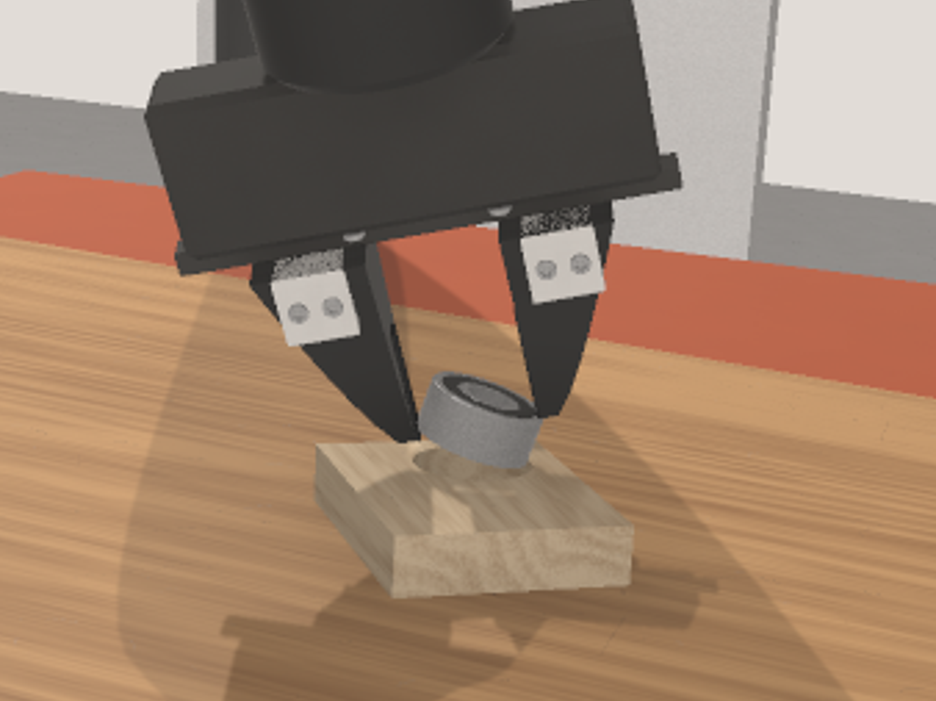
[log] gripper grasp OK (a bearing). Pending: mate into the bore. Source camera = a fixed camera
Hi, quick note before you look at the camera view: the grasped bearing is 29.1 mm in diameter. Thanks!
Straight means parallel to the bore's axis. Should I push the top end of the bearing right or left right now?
Left
